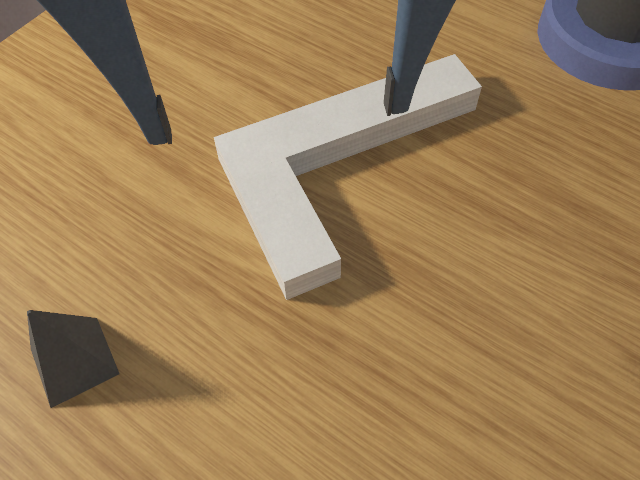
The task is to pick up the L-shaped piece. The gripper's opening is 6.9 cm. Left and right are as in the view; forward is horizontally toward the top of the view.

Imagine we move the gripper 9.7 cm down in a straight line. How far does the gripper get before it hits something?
All the way
